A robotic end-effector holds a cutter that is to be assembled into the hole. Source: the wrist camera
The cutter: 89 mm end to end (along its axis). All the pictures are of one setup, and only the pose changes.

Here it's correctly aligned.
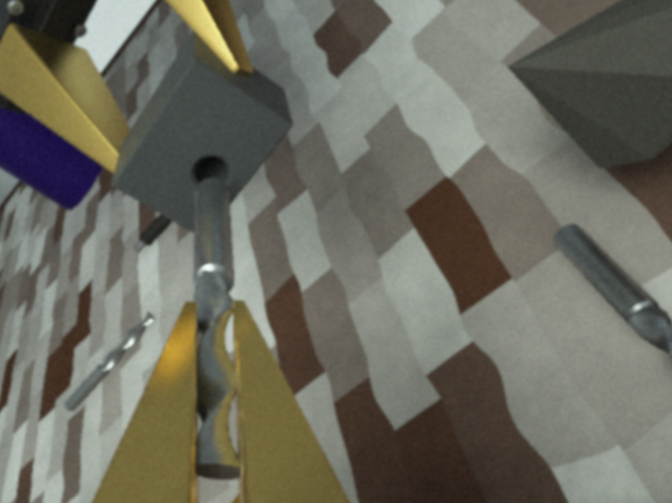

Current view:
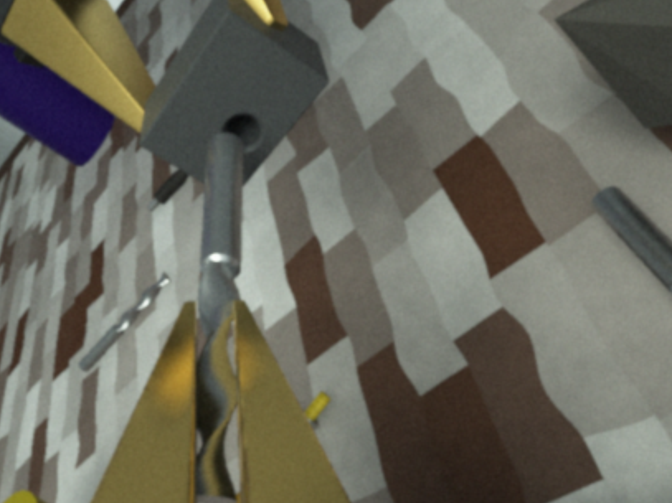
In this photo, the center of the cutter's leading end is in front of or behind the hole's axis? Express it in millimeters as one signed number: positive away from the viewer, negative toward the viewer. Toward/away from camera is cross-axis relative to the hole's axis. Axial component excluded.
-3.1

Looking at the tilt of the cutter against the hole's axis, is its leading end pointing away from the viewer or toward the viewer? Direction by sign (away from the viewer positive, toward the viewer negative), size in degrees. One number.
-11

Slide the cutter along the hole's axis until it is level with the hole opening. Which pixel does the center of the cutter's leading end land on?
(224, 123)

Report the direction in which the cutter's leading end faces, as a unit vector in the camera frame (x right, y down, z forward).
[0.06, -0.81, 0.59]

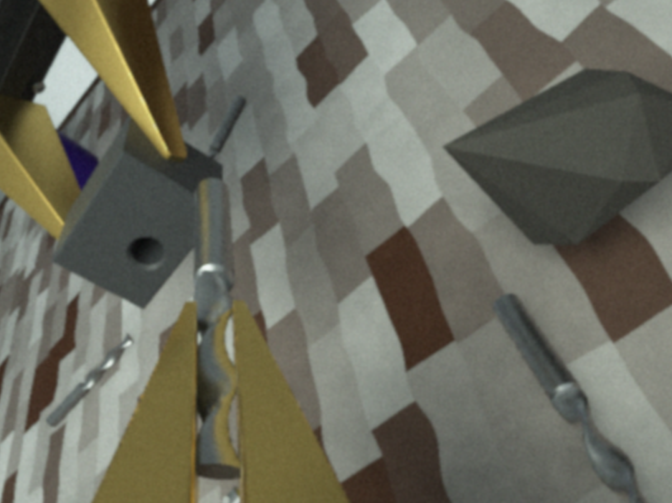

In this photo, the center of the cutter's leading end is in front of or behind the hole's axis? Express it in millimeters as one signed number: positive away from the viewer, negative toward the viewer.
-21.0

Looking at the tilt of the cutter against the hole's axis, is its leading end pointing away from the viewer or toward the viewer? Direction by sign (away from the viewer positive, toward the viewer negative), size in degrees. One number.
+2

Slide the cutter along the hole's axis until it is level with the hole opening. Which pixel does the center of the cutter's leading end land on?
(212, 191)

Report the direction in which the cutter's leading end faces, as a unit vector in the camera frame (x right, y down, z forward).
[0.01, -0.63, 0.77]

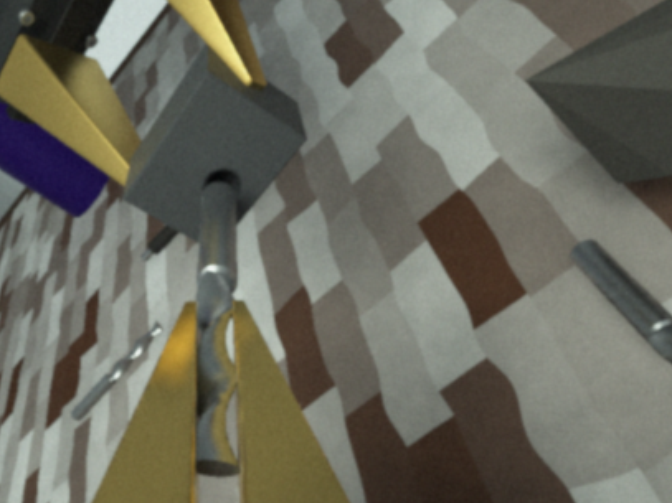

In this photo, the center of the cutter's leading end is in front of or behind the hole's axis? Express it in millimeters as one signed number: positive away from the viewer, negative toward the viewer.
-0.6

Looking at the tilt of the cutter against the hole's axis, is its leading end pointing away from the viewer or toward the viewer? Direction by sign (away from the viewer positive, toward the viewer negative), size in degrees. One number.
+1

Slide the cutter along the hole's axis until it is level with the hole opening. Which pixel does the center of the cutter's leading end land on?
(218, 186)

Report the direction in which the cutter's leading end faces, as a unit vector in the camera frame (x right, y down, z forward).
[0.04, -0.62, 0.79]

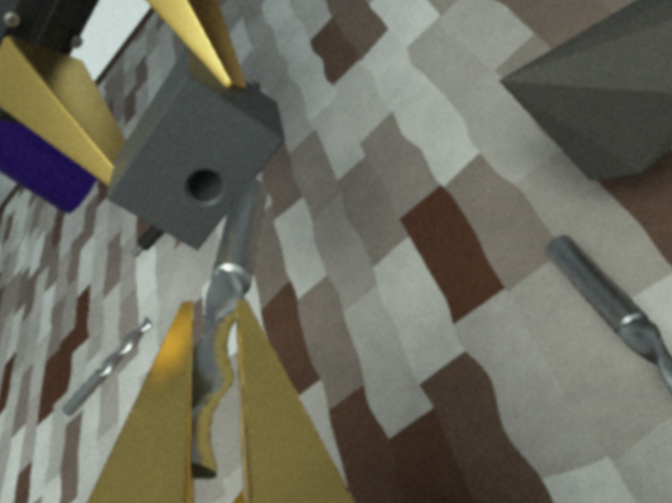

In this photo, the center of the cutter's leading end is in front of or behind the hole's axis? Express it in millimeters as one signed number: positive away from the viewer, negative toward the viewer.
-3.0

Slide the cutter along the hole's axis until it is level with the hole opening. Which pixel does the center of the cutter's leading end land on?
(248, 174)

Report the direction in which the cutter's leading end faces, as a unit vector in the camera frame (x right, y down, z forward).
[0.17, -0.63, 0.76]

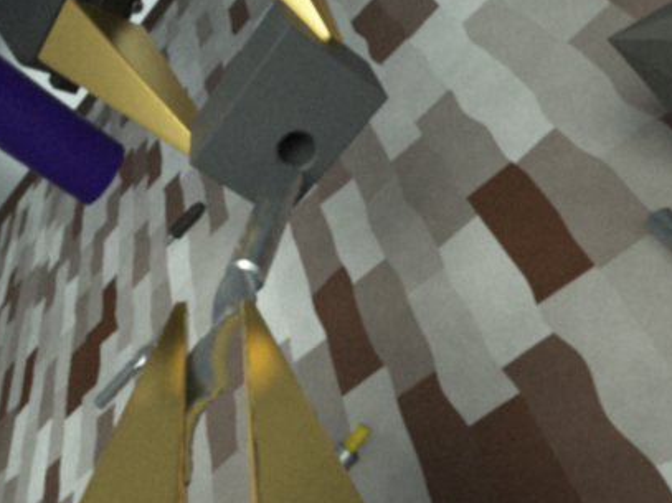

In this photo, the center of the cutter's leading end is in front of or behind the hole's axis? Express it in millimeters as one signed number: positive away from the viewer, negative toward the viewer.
+3.0

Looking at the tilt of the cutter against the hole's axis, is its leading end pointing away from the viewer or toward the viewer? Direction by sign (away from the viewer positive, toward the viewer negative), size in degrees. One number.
-1

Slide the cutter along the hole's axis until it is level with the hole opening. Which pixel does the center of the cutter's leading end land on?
(283, 166)

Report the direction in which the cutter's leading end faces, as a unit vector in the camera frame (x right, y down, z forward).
[0.31, -0.68, 0.67]

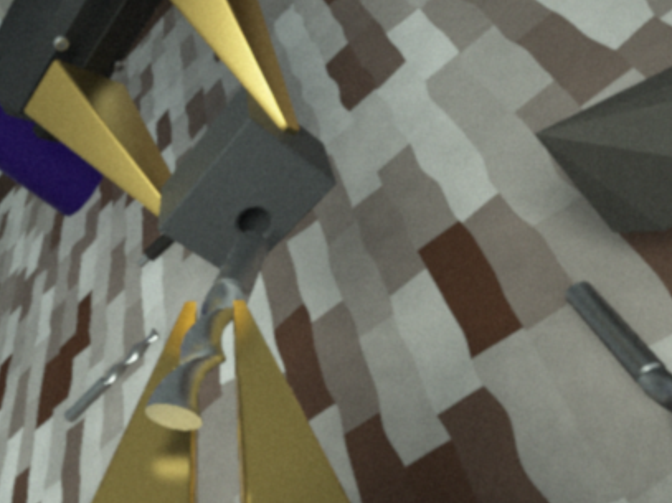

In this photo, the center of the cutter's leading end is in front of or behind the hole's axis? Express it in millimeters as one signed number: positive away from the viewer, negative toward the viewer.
-0.9

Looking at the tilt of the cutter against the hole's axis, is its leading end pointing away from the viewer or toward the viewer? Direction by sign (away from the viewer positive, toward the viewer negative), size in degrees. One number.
+17

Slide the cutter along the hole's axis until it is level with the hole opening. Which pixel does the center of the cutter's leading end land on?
(249, 222)

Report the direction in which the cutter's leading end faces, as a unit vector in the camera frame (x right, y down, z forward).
[0.21, -0.39, 0.90]

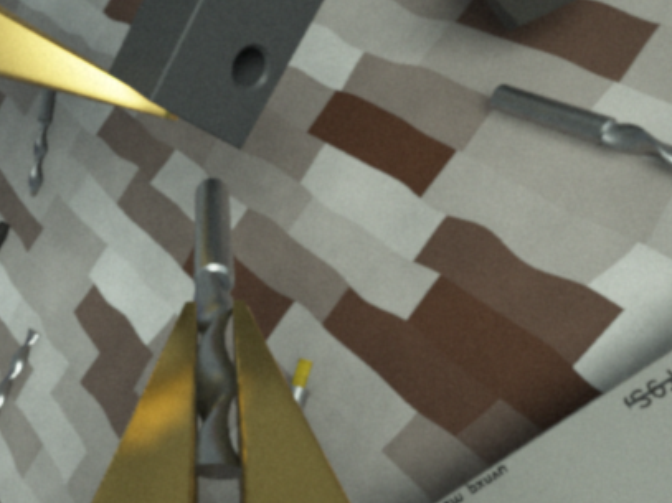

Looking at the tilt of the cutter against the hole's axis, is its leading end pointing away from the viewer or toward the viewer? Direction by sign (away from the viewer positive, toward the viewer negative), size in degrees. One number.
+22

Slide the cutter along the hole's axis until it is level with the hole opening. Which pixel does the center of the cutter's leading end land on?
(205, 186)

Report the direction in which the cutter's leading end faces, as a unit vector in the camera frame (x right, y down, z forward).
[0.01, -0.63, 0.77]
